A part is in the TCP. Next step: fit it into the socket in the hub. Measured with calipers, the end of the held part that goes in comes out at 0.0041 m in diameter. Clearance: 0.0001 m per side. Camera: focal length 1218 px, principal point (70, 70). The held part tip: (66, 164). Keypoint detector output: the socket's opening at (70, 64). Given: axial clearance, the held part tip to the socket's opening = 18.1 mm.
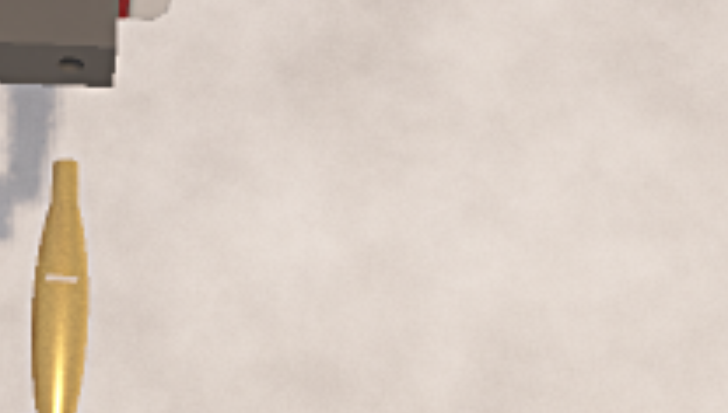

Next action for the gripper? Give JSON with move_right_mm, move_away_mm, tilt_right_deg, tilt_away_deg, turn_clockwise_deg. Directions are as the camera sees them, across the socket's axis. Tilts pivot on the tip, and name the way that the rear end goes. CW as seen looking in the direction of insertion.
{"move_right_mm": 0.0, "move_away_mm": 0.0, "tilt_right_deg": 0, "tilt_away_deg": 0, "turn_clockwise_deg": 0}
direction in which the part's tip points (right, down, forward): [0.03, -0.85, 0.53]
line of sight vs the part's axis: 63 degrees
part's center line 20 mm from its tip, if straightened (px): (61, 287)
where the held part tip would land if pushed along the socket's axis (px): (70, 64)
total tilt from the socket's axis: 0 degrees
